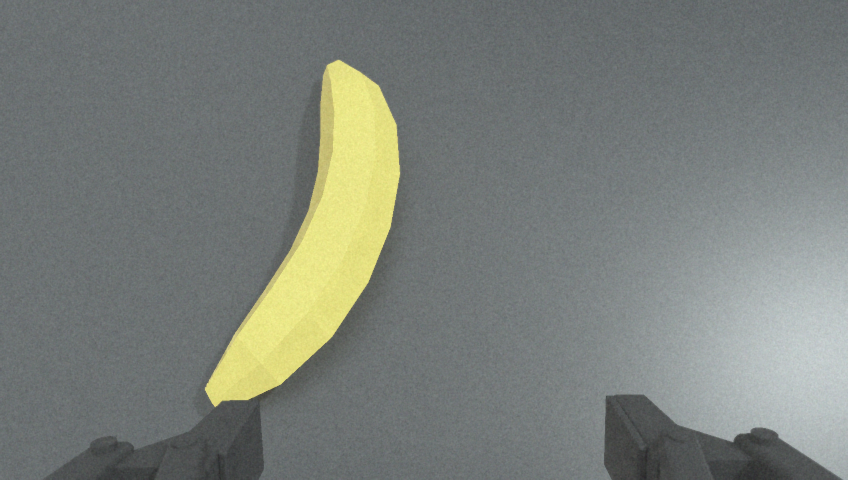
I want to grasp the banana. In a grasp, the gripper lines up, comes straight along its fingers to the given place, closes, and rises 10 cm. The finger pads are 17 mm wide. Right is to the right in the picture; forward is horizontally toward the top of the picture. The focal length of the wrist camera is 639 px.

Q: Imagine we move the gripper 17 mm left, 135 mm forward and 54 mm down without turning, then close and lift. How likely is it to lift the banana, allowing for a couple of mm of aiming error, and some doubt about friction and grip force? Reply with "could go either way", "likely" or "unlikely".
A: likely

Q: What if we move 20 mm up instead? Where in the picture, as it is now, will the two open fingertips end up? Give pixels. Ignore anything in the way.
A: (236, 419) and (627, 414)

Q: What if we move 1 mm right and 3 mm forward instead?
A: (269, 422) and (608, 418)

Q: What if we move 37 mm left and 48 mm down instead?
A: (178, 458) and (438, 455)

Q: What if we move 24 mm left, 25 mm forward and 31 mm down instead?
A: (217, 359) and (485, 355)

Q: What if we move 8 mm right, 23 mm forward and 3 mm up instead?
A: (304, 332) and (630, 326)
